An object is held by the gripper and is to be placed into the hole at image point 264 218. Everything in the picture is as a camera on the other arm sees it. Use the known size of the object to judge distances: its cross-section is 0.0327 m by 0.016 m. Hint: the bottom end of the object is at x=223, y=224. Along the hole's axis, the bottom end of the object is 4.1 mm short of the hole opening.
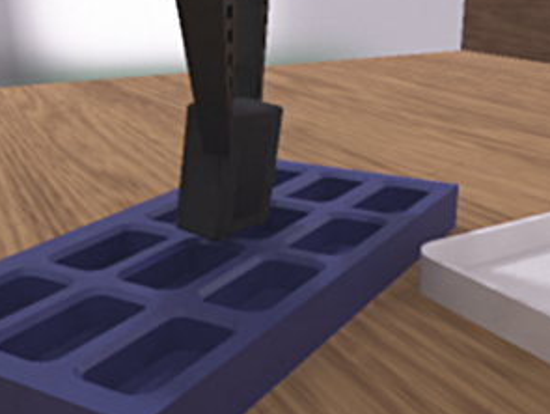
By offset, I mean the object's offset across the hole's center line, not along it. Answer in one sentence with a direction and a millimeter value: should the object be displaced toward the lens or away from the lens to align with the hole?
It should be displaced 17.0 mm away from the lens.
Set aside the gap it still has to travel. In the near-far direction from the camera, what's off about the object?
It's too near the camera.
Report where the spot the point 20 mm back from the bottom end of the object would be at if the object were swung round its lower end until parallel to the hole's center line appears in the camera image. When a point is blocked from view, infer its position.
x=220, y=163
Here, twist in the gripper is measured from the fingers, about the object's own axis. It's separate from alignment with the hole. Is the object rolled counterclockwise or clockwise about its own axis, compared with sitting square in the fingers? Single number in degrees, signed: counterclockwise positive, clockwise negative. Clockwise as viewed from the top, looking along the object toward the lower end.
-20
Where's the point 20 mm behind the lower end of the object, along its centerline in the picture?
x=230, y=163
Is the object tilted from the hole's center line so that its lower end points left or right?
Left
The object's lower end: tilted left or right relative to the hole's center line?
Left
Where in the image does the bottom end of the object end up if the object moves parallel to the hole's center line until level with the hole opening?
x=223, y=236
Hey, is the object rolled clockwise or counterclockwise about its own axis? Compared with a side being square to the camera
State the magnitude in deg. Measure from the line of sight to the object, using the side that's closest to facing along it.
31° clockwise
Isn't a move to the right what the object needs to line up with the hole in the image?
Yes
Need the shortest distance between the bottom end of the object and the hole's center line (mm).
21.7
